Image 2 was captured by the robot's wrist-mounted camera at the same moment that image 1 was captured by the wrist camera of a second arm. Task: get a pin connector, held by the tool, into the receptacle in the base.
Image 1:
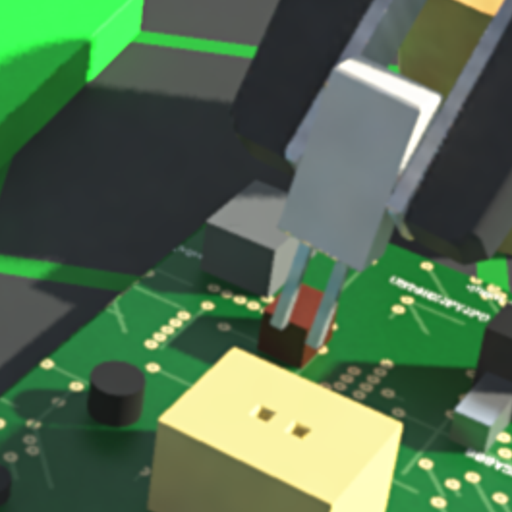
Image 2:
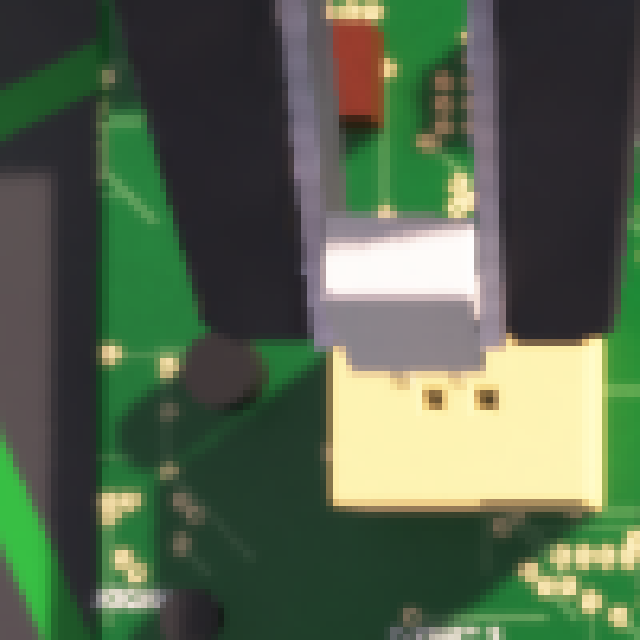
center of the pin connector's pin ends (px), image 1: (295, 334)
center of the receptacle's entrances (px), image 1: (280, 421)
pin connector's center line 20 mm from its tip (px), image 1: (369, 133)
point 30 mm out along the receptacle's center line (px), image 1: (329, 129)
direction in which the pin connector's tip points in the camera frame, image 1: [-0.23, 0.88, 0.42]
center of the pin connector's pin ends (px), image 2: (431, 381)
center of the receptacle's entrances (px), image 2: (458, 399)
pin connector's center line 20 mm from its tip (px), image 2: (404, 283)
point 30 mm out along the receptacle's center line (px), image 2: (360, 337)
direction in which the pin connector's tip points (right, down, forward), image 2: [0.01, 0.19, 0.98]
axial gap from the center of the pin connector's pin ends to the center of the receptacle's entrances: 9 mm
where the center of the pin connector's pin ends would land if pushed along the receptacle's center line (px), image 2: (458, 398)
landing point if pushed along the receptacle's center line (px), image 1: (281, 421)
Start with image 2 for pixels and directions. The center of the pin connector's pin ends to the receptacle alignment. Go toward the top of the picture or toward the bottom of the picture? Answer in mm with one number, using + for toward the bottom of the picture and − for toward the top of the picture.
0
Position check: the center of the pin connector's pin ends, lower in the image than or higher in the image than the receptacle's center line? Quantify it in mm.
0 mm
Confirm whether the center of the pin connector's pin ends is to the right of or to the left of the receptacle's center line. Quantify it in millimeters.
0 mm
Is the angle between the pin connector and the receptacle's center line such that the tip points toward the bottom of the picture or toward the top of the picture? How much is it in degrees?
down, 9 deg
